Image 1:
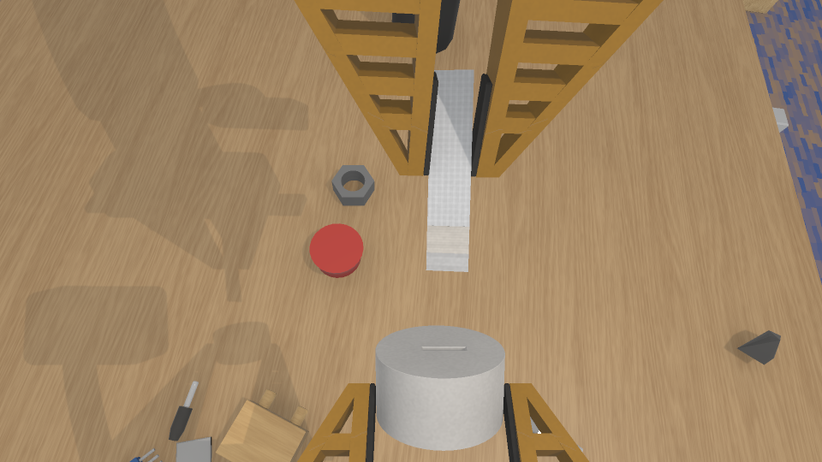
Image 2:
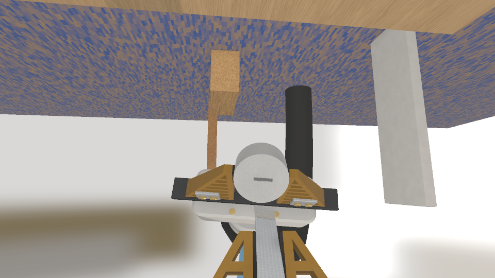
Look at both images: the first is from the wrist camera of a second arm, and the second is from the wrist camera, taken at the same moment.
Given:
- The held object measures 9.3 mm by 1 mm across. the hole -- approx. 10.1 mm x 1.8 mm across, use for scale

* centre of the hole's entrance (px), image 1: (444, 348)
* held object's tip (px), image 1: (447, 270)
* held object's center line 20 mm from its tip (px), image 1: (449, 180)
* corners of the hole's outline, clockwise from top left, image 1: (422, 346), (464, 346), (465, 350), (422, 350)
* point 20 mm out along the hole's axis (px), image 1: (445, 266)
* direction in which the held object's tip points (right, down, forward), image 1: [-0.02, 1.00, 0.07]
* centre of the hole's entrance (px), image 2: (263, 179)
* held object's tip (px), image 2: (264, 207)
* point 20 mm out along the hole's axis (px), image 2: (264, 201)
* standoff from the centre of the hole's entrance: 19.7 mm
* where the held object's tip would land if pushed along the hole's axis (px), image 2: (262, 185)
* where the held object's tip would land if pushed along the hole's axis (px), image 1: (446, 354)

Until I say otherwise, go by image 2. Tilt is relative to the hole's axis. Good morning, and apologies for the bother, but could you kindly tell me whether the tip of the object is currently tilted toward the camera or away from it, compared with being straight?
Away

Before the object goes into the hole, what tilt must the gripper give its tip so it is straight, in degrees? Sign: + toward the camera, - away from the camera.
+4°

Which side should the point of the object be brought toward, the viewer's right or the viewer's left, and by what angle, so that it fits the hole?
The viewer's right, 2°

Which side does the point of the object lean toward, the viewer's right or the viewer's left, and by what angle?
The viewer's left, 2°

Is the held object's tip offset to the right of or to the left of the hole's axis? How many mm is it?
0.3 mm left

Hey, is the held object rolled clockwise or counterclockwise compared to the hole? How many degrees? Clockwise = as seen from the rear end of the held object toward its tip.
8° clockwise

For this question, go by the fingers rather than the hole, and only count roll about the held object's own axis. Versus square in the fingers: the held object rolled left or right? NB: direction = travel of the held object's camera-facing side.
right

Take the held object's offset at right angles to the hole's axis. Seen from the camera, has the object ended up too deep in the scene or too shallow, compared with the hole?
Too deep
